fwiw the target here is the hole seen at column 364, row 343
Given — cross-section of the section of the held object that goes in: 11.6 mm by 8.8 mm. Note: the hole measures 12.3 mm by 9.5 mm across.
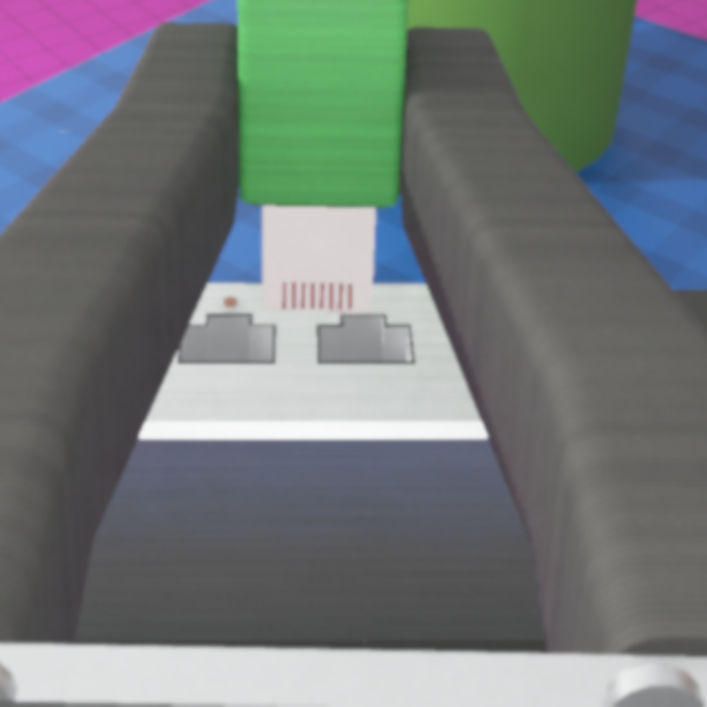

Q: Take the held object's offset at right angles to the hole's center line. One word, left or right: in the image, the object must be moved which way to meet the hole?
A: right

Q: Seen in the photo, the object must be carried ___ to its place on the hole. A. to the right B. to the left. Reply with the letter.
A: A

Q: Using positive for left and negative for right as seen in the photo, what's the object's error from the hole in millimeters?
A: +5.9 mm

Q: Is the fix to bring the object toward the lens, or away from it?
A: Away from the lens, 28.7 mm.
